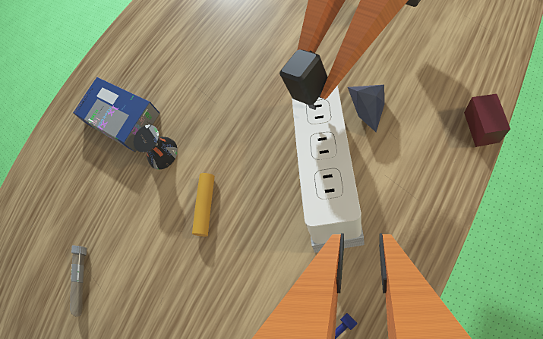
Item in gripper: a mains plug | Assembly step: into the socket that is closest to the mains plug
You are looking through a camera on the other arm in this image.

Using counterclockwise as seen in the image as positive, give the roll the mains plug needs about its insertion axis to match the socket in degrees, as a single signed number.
40
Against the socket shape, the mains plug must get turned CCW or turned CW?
CCW
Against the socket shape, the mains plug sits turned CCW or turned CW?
CW
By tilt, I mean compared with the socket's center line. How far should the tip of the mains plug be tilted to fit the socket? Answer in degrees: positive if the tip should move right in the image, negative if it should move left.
-9°
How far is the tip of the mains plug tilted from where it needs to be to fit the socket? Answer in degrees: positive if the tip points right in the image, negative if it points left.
+9°
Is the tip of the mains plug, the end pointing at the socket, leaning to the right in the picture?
Yes
